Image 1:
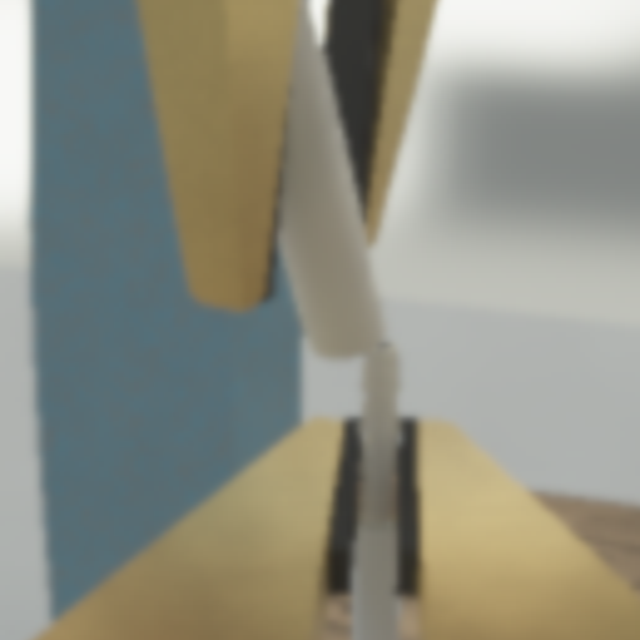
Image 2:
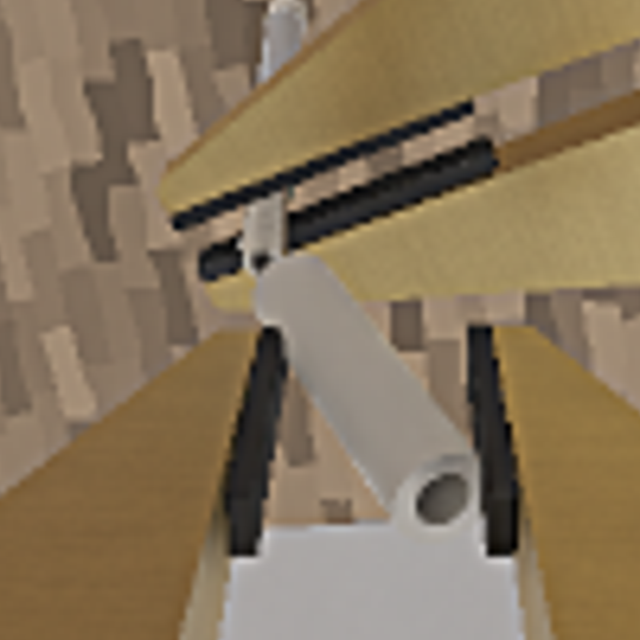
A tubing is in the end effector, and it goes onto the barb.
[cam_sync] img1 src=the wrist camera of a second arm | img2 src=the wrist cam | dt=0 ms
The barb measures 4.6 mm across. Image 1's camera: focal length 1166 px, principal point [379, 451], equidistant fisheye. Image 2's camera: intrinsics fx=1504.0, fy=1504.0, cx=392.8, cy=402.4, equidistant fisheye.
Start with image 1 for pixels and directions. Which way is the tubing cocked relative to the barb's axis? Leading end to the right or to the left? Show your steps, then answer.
Leading end at [347, 337]
20 mm back along its center line: [307, 177]
If it were straight, that would be at [349, 157]
The difference has a component of 40.0 px to the left
At about 9.79 px/mm, that's 40.0 / 9.79 = 4.1 mm
Its back end leans asin(4.1 / 20) = 12° that way, so its leading end points to the right
=> Right
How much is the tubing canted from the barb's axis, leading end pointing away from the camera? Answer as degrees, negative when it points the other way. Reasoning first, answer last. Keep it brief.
If it were straight, the tubing would be seen about 71° from end-on
It's seen about 56° from end-on
Its back end leans 71 - 56 = 15° nearer to the camera, so its leading end points further from the camera
=> 15
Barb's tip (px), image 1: [381, 345]
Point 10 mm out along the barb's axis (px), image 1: [382, 258]
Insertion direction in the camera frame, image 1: [-0.02, 0.91, 0.42]
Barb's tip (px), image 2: [261, 262]
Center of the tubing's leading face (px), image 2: [293, 291]
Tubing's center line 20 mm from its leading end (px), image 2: [363, 388]
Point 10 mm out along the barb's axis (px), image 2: [257, 302]
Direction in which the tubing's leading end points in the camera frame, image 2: [-0.37, -0.50, 0.78]
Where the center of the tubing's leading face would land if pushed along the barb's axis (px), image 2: [293, 285]
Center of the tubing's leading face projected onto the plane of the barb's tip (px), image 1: [347, 350]
